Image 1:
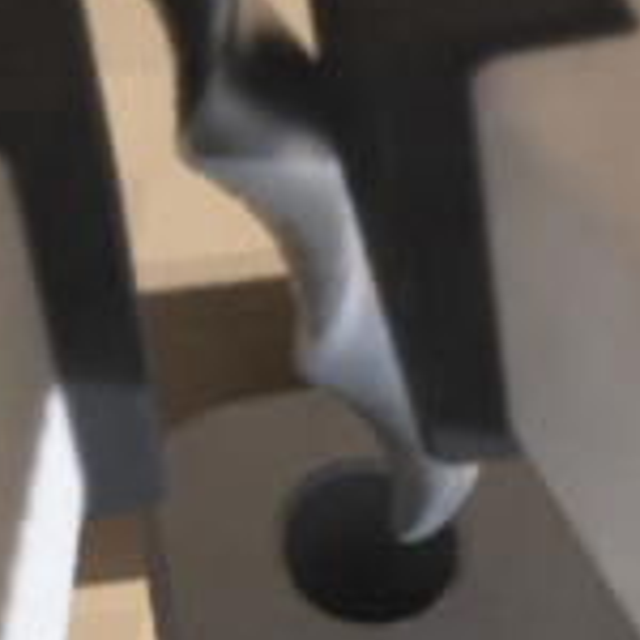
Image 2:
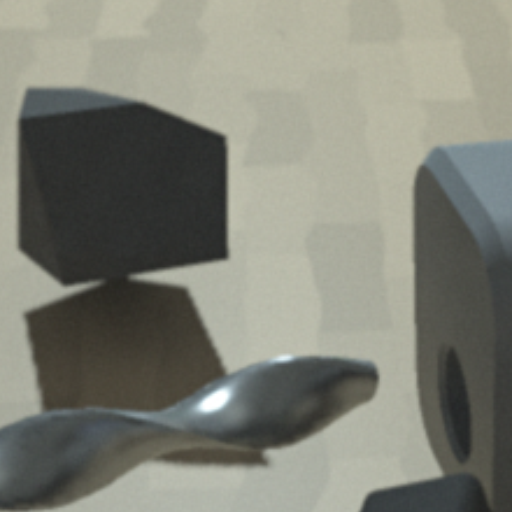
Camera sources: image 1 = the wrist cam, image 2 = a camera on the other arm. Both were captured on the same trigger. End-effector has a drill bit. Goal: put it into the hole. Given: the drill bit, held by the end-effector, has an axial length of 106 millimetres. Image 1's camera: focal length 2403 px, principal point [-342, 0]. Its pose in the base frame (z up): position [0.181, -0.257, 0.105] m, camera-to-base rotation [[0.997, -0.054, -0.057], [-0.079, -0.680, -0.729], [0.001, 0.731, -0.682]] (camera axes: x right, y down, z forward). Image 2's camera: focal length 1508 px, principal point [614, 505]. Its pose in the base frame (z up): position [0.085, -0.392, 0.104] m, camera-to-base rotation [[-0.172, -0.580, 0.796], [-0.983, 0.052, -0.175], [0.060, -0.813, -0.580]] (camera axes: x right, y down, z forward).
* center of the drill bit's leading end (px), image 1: [436, 485]
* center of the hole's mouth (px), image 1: [369, 541]
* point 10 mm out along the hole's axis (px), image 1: [360, 463]
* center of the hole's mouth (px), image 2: [453, 402]
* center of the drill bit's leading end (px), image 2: [365, 381]
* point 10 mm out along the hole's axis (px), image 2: [357, 416]
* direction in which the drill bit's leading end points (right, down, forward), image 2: [0.84, -0.27, 0.46]
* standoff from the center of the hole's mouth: 8 mm
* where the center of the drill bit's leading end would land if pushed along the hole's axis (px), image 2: [442, 371]
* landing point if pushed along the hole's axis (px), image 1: [441, 548]
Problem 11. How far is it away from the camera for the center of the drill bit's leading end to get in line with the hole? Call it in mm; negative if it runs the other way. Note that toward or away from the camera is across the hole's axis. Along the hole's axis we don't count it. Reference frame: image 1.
+1
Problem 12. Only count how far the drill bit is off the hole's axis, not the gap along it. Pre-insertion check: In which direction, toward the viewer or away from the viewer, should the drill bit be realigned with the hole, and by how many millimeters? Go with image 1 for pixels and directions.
Away from the viewer, 1 mm
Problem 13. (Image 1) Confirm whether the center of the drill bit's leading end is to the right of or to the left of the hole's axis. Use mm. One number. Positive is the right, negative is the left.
+5
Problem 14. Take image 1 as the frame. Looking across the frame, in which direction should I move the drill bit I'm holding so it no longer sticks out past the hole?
To the left.
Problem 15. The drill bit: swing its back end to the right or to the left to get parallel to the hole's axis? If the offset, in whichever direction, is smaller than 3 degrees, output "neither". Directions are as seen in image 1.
right
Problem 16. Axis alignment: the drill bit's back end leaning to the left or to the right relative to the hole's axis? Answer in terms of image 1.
left
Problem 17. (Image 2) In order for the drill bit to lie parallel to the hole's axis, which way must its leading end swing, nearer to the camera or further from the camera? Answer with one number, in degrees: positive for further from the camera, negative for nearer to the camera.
-10
